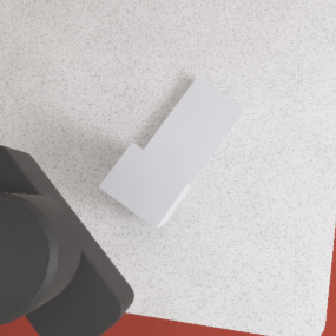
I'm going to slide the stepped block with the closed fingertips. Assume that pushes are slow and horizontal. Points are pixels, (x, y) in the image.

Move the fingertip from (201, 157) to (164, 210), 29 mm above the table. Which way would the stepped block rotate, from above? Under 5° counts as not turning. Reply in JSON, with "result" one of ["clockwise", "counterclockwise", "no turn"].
{"result": "clockwise"}

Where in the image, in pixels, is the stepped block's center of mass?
(160, 172)

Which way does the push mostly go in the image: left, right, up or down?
down
